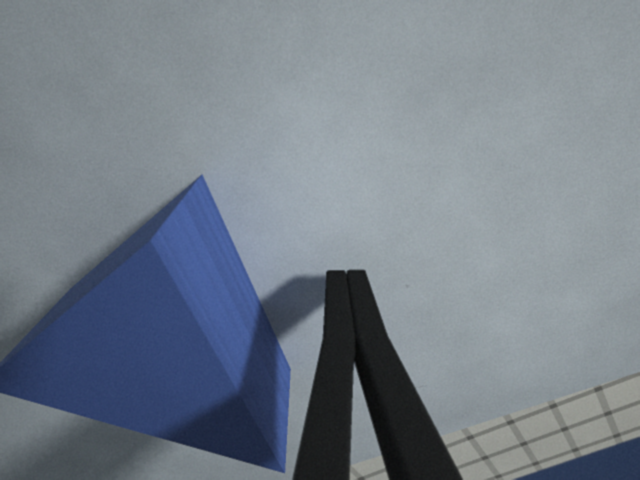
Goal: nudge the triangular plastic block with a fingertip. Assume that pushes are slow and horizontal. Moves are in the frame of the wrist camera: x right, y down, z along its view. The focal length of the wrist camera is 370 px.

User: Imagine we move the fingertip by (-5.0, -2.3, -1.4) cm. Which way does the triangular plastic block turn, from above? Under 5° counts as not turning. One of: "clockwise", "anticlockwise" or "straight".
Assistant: anticlockwise

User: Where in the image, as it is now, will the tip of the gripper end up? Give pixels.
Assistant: (169, 209)

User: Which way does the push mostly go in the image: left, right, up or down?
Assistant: left

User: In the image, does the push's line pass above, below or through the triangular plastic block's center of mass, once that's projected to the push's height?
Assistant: Above it

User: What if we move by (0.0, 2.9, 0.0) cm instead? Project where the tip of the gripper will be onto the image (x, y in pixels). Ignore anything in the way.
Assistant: (345, 375)

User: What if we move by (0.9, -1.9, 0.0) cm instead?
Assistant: (373, 224)
